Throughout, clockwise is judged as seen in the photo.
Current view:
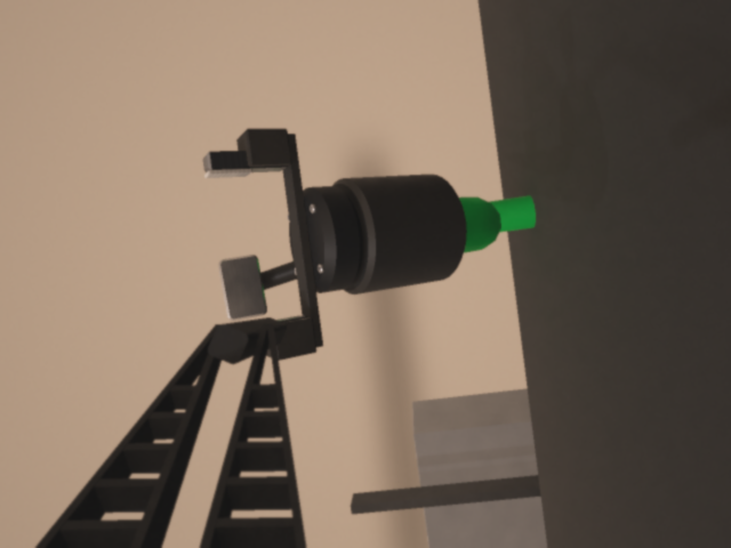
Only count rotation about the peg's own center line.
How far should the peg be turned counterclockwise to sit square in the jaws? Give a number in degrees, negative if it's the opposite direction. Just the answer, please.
24

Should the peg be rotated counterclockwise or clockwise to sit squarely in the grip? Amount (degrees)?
24 degrees counterclockwise
